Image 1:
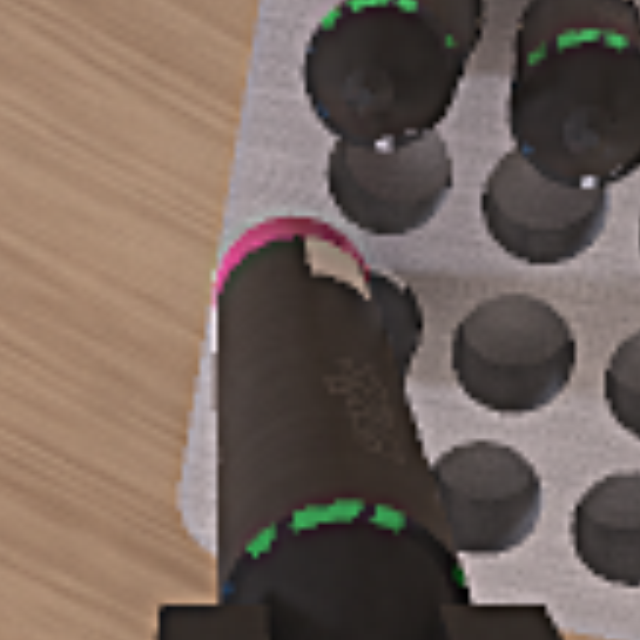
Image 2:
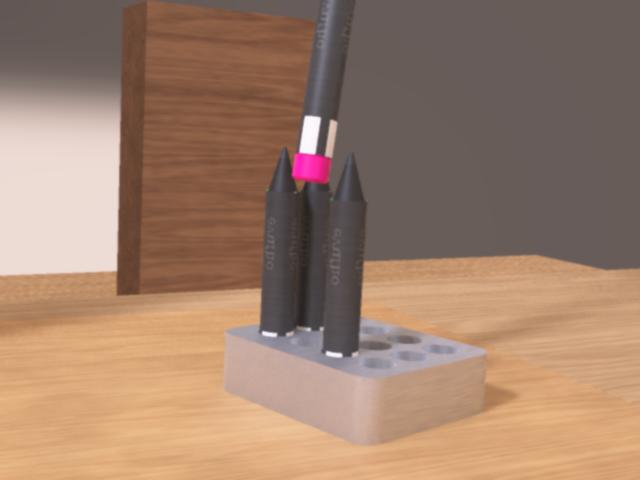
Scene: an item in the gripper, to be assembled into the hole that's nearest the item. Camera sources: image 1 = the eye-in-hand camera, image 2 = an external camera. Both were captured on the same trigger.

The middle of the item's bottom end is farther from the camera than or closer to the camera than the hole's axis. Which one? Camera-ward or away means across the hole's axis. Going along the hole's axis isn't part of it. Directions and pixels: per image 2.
closer

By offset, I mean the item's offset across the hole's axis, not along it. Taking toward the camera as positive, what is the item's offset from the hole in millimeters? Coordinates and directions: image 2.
4 mm

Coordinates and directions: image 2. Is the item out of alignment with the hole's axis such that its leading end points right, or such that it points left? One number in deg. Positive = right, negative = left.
-6

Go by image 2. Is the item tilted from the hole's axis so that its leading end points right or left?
left

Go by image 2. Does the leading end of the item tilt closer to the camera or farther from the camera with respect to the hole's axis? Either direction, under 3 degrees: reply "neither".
closer
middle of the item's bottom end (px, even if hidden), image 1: [292, 290]
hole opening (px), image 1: [389, 173]
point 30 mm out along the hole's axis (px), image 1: [373, 208]
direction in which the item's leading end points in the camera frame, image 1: [0.00, -0.32, 0.95]
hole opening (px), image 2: [307, 341]
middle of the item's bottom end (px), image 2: [309, 180]
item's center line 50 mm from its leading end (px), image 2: [325, 79]
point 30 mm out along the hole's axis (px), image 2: [310, 283]
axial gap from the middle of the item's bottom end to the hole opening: 81 mm
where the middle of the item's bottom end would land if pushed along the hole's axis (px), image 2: [301, 343]
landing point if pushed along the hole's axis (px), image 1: [354, 176]

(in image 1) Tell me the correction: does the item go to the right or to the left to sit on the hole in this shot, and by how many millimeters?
To the right, 5 millimeters

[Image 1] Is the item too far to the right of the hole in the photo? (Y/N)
N
